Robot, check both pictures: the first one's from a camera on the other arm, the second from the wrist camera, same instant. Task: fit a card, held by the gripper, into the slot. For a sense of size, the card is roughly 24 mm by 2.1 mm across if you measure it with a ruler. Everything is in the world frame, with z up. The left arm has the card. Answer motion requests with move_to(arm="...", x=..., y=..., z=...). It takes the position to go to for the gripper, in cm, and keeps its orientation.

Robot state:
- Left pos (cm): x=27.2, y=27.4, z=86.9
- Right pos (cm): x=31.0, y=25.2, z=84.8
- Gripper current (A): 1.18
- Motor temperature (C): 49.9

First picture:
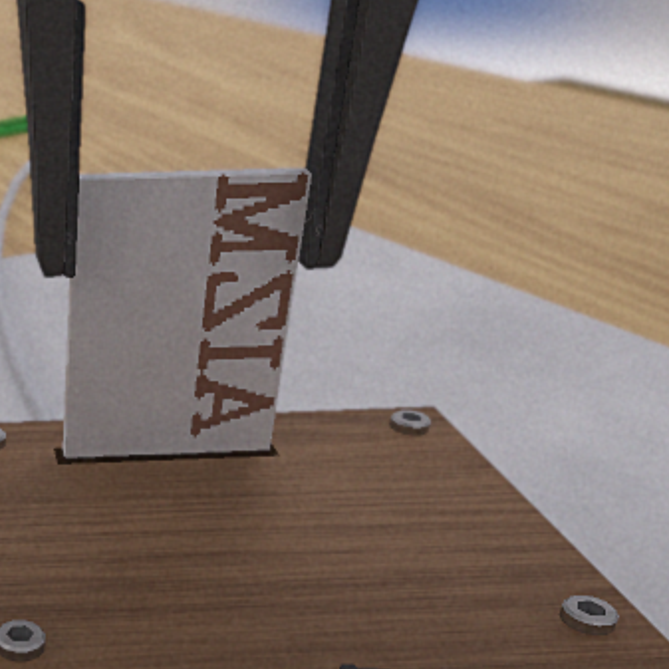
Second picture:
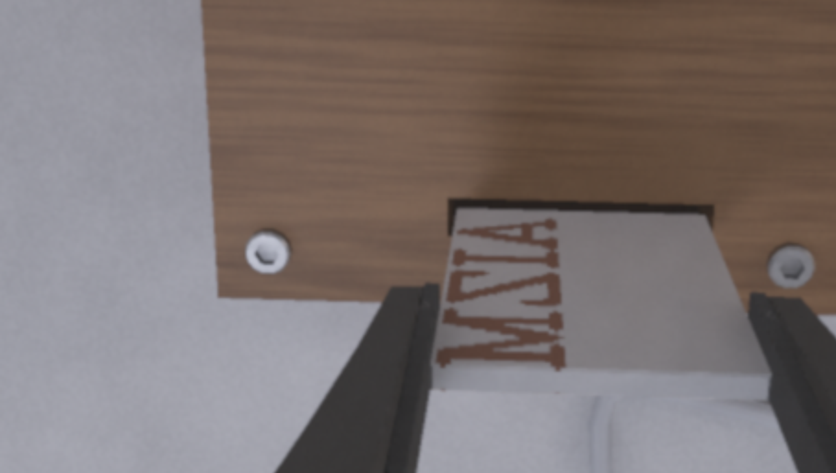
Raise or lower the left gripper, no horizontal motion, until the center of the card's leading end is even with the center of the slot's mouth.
move_to(arm="left", x=27.2, y=27.4, z=86.9)

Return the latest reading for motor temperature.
49.9 C
